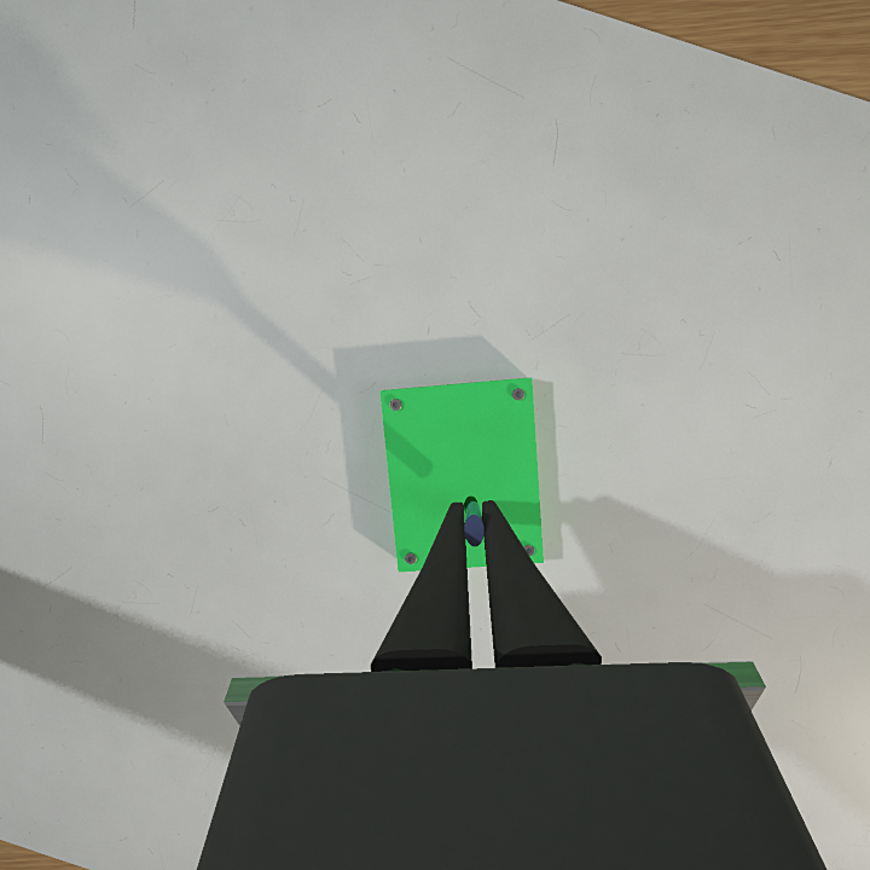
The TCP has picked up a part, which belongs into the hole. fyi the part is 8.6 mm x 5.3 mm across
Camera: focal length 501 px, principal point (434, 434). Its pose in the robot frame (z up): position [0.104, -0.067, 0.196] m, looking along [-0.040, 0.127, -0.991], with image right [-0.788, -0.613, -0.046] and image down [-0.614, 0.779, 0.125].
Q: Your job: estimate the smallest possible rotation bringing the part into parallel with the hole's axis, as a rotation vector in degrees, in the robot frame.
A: [-7, -8, 0]

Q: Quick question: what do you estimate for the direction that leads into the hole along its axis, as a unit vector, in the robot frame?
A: [0.00, 0.00, -1.00]

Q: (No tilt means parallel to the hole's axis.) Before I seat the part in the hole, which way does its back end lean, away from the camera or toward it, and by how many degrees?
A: Toward the camera, by 10 degrees.

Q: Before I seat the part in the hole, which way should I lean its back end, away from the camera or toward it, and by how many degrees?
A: Away from the camera, by 10 degrees.

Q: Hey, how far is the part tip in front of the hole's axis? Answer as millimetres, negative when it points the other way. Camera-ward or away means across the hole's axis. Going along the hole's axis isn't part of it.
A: 0

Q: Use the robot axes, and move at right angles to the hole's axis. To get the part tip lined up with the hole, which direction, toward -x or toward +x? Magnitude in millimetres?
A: 0 mm

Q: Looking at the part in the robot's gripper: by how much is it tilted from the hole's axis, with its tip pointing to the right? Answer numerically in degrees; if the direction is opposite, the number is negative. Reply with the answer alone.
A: 1
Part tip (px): (473, 513)
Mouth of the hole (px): (471, 507)
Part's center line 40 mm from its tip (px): (474, 527)
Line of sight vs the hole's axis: 15°
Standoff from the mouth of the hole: 10 mm
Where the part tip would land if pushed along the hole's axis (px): (473, 506)
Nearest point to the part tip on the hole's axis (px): (472, 514)
